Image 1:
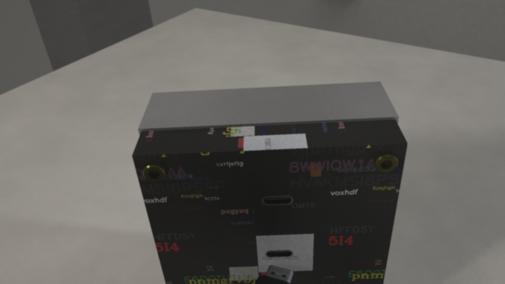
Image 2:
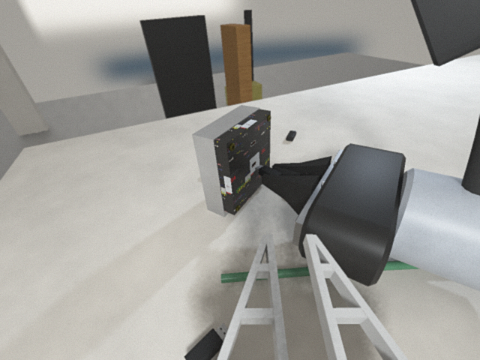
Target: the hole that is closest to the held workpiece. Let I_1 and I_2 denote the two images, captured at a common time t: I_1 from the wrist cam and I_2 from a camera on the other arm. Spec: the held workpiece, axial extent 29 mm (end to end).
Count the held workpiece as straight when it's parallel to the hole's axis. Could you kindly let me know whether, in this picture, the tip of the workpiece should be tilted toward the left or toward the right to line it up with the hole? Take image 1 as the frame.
The tip should be tilted toward the left.

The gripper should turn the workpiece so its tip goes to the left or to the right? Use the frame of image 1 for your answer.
So the tip goes to the left.

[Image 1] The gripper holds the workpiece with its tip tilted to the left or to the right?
The tip is tilted to the right.

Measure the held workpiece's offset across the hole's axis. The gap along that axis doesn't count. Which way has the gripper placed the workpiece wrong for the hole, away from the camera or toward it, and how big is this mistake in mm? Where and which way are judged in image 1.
Away from the camera, 2.6 mm.

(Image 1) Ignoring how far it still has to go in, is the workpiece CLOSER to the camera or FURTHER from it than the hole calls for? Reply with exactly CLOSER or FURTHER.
FURTHER
